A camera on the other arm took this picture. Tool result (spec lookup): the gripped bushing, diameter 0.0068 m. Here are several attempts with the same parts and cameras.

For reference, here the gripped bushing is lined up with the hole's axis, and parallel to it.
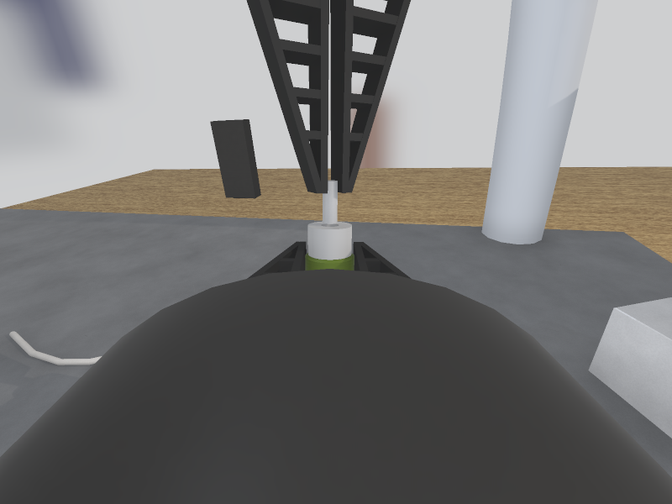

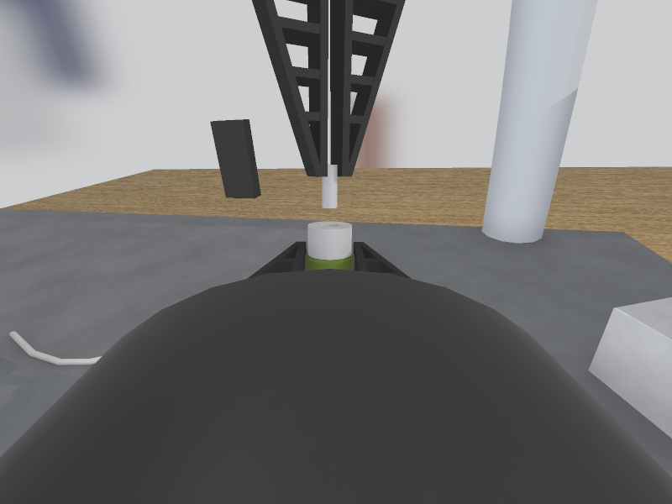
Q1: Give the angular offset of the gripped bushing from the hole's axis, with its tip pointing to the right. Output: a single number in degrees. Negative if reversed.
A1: 0
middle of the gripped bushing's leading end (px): x=329, y=207
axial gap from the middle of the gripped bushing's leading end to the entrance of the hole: 8.2 mm

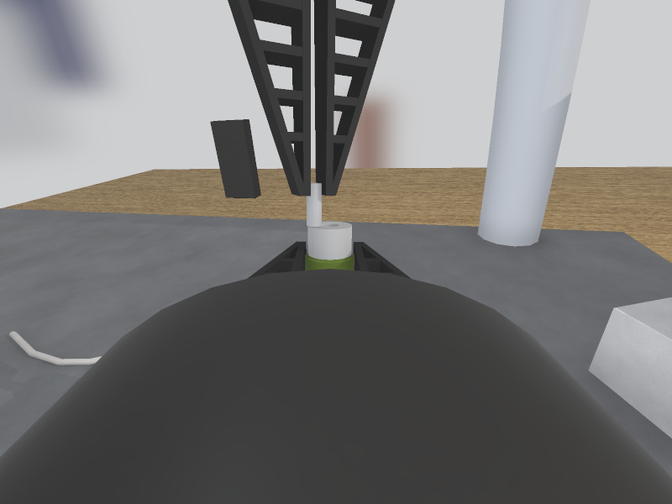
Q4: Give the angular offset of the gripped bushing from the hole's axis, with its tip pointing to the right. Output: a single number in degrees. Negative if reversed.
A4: 0
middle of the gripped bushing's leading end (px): x=314, y=225
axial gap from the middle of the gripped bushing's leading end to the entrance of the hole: 0.2 mm

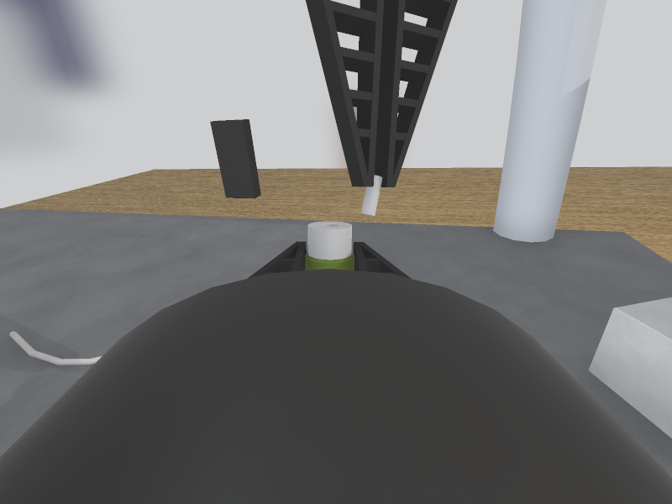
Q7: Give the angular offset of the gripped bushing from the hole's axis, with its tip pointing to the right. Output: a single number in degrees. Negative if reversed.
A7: -10
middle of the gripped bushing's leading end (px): x=367, y=214
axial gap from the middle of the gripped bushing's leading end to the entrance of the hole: 3.5 mm

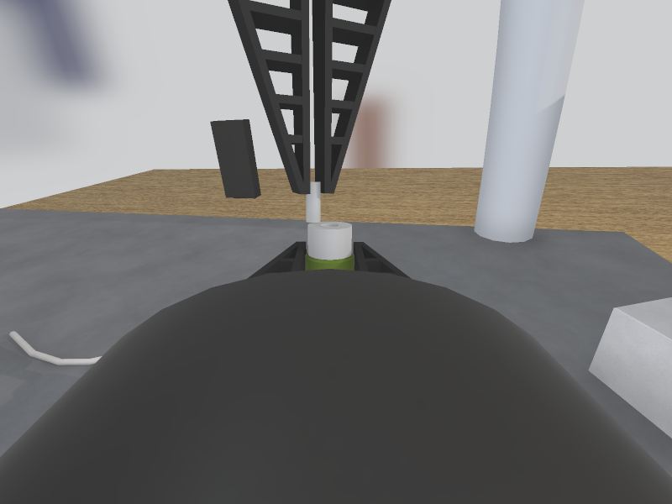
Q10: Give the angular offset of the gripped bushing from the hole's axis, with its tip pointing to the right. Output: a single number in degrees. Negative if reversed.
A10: -1
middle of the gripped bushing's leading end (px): x=313, y=221
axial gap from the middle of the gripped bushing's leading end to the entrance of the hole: 0.3 mm

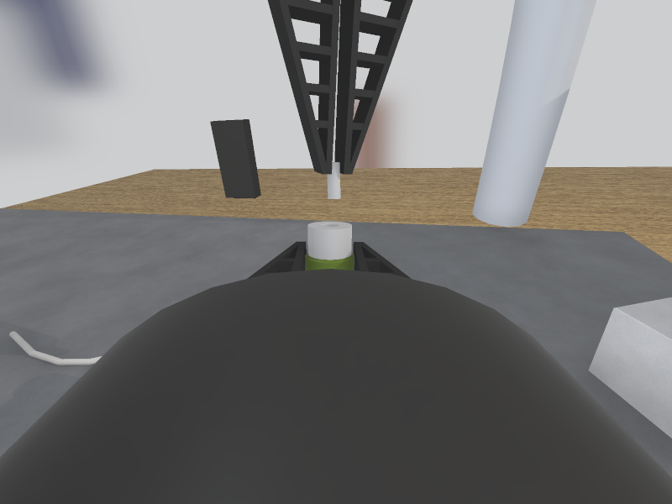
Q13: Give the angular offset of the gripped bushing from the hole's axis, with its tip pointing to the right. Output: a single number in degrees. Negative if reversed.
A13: 2
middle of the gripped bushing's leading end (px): x=334, y=199
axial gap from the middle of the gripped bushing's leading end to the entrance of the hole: 9.3 mm

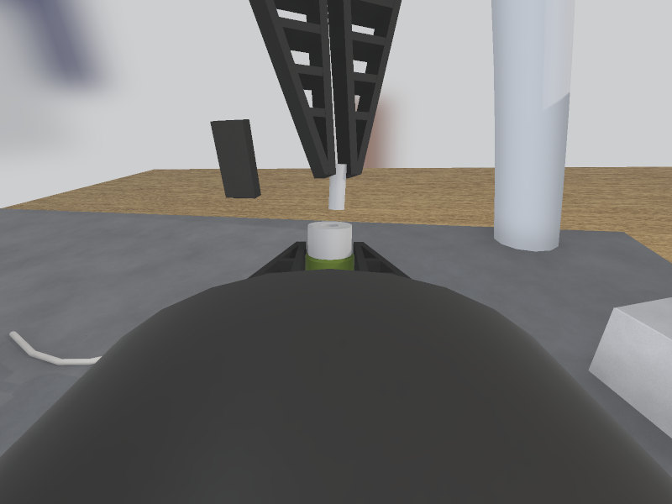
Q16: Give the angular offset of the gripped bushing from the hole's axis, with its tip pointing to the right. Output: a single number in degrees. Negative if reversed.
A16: -2
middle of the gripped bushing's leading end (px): x=336, y=208
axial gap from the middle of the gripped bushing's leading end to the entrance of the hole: 8.4 mm

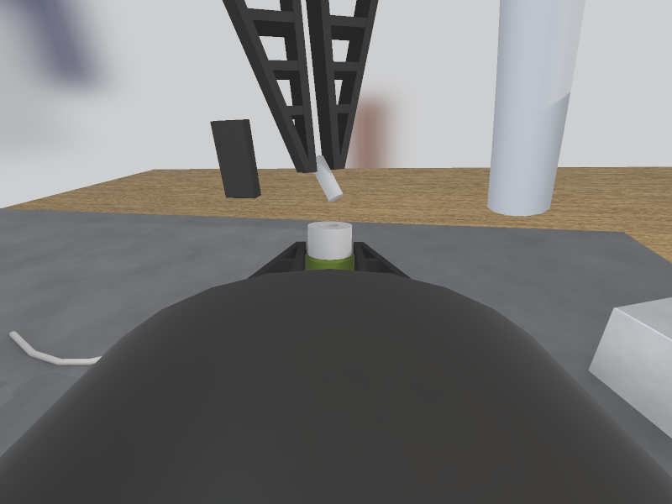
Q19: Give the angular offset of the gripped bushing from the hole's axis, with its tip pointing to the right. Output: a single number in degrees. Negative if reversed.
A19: 28
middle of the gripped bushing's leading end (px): x=336, y=198
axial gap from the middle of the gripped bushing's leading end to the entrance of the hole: 13.1 mm
